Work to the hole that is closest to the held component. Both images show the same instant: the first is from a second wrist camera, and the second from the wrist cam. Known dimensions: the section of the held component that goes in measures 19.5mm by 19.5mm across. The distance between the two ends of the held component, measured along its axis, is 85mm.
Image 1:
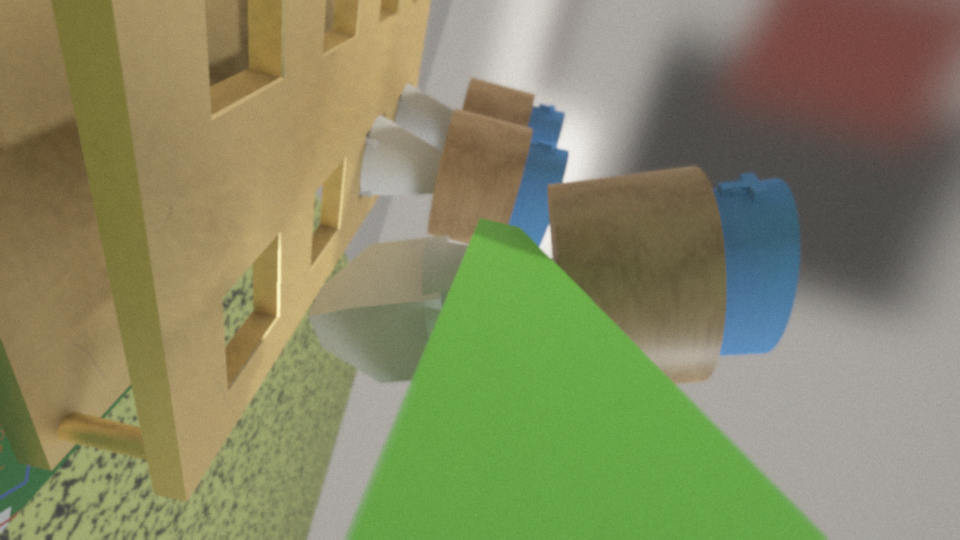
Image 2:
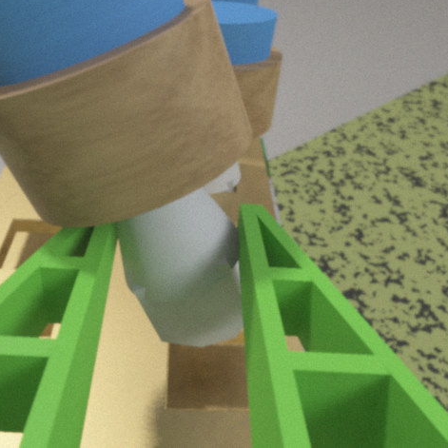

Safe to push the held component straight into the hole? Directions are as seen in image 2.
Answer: Not yet. Swing the held component's tail end 22.2 degrees right, pivoting on its leading end. Turn it 4.1 degrees clockwise, as seen from its tail end. Move the held component 2 mm to the near side. Then push it straight in.
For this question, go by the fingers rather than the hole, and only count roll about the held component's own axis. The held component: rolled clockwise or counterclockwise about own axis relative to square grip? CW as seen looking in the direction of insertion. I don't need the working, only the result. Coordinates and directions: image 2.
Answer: counterclockwise
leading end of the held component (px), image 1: [321, 317]
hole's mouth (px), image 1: [255, 308]
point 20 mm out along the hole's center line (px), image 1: [355, 333]
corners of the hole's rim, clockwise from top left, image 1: [280, 233], [278, 316], [228, 389], [223, 298]
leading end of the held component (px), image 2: [216, 328]
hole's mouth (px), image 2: [212, 366]
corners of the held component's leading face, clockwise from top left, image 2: [199, 320], [231, 311], [235, 337], [201, 347]
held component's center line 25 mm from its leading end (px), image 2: [181, 252]
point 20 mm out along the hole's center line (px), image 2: [219, 315]
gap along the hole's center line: 12 mm
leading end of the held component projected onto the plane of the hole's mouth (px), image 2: [213, 358]
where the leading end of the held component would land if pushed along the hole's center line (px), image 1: [260, 302]
